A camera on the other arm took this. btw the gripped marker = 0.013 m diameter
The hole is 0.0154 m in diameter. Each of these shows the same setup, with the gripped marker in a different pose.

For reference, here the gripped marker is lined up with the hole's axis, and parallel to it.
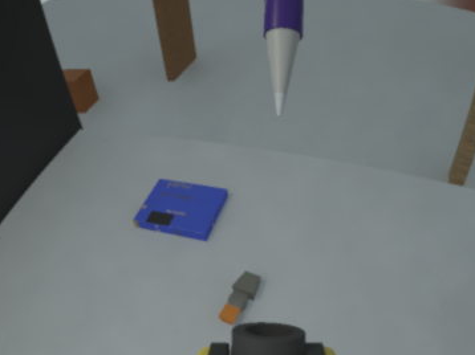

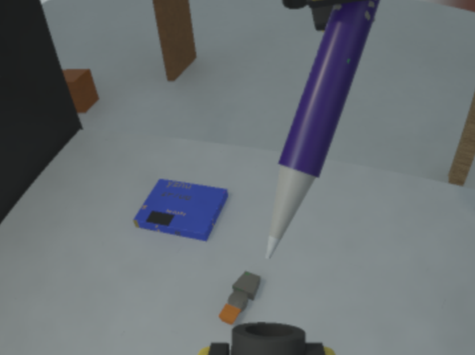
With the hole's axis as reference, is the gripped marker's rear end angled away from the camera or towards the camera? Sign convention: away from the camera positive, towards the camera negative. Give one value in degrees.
-9
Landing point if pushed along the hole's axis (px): (264, 329)
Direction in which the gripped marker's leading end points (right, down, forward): [-0.32, 0.92, 0.21]

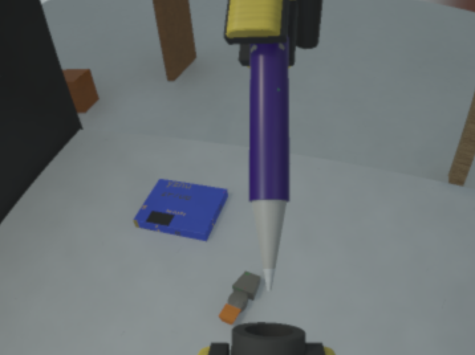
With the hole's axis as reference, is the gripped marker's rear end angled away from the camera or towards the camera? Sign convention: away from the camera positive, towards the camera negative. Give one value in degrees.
2
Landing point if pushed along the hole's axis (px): (267, 327)
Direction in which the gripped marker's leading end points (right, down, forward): [0.00, 1.00, 0.02]

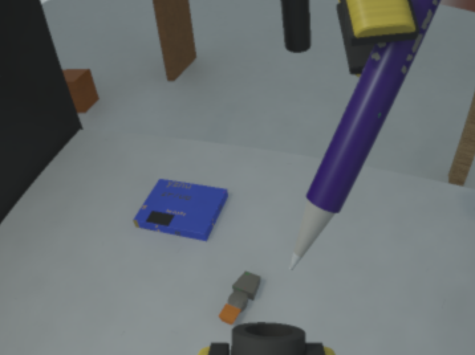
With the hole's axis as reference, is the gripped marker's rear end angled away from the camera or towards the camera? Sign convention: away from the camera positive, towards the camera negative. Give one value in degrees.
-25
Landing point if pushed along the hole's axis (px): (288, 314)
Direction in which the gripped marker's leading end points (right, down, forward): [-0.36, 0.81, 0.46]

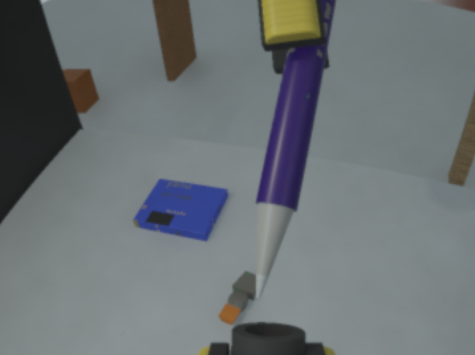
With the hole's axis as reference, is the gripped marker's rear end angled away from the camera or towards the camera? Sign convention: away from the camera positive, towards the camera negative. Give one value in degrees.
4
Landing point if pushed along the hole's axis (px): (256, 330)
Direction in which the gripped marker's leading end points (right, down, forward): [-0.20, 0.98, -0.01]

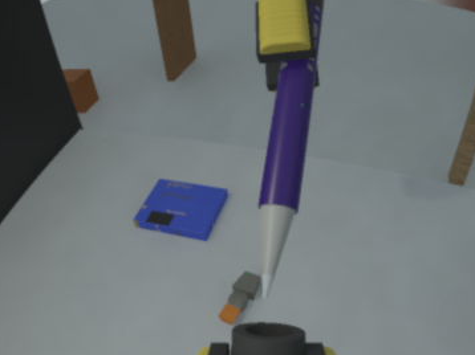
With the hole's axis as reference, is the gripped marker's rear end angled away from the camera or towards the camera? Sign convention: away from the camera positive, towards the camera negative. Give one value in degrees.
11
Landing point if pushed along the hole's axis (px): (263, 329)
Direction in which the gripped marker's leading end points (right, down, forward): [-0.15, 0.98, -0.14]

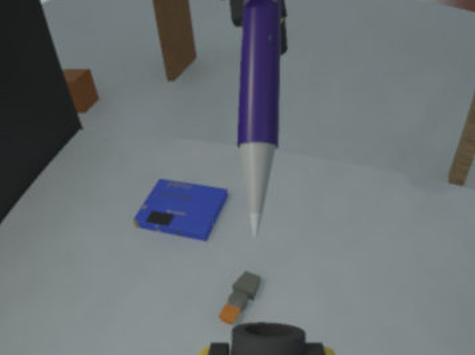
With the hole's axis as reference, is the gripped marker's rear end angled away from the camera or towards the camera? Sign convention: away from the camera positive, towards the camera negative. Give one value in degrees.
1
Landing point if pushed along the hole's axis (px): (251, 328)
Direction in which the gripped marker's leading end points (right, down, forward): [-0.02, 1.00, 0.03]
